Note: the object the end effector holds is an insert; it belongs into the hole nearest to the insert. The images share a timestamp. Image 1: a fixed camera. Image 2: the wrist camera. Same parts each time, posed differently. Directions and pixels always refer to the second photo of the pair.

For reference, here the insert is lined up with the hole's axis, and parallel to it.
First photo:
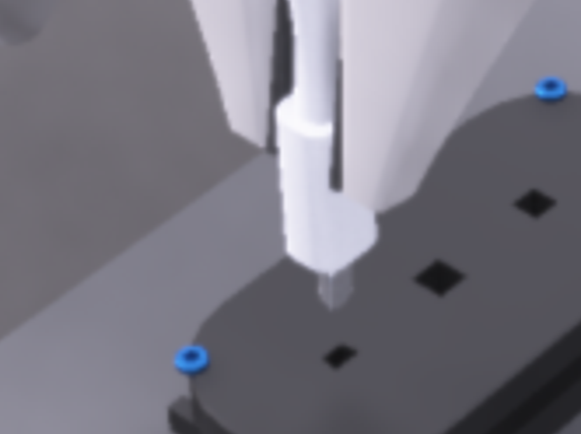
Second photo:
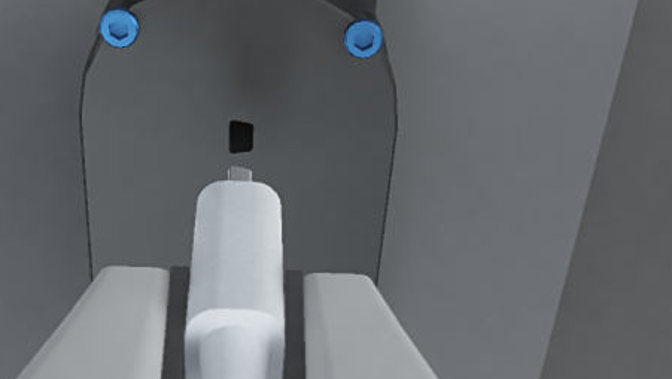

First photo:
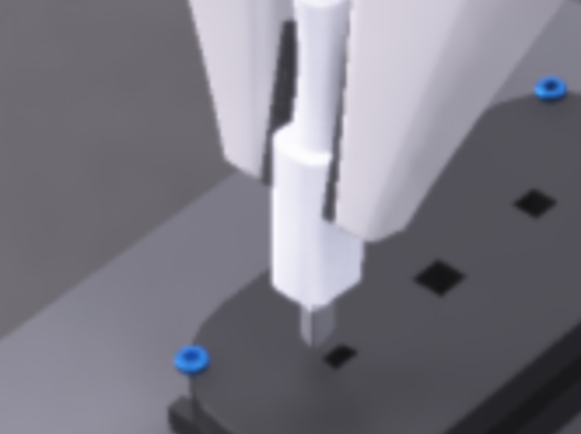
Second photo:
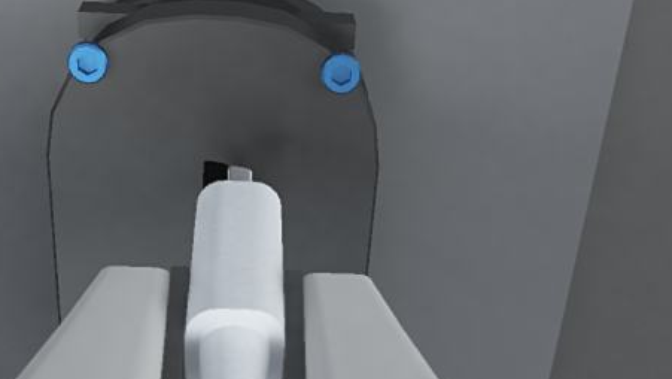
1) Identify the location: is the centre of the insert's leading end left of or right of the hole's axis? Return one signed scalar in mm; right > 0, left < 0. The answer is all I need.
2.8

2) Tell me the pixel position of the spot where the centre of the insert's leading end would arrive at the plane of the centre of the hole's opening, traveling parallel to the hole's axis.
(240, 168)
